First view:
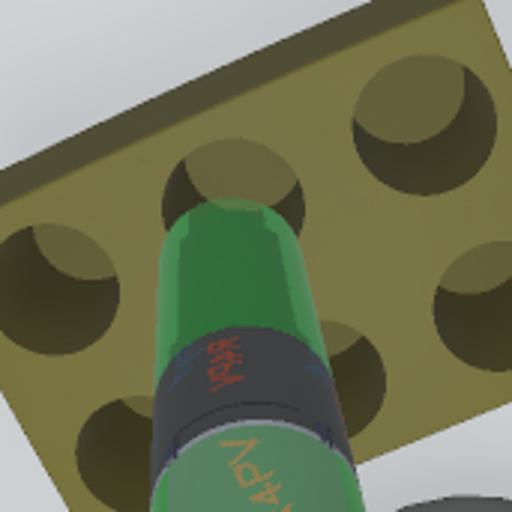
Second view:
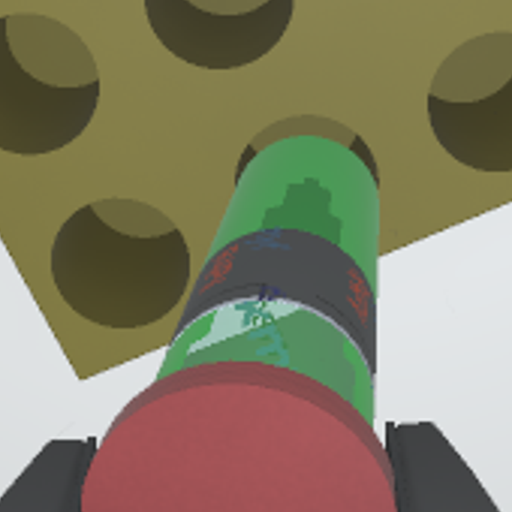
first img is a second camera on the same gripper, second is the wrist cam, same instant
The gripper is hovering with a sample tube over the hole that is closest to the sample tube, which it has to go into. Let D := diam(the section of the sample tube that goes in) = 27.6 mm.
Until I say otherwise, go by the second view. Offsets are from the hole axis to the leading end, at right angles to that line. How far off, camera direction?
5 mm too close to the camera.

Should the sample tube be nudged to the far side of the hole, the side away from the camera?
Yes

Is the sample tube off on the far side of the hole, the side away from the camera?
No

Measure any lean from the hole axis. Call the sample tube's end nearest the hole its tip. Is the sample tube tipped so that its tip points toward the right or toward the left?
Its tip points toward the right.

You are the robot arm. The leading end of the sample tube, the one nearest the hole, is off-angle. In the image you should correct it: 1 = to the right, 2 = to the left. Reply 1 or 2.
2

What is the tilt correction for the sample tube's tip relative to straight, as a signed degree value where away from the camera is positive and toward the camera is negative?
-4.4°

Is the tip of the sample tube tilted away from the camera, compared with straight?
Yes

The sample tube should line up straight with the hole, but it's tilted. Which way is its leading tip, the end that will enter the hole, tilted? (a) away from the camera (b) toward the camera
a
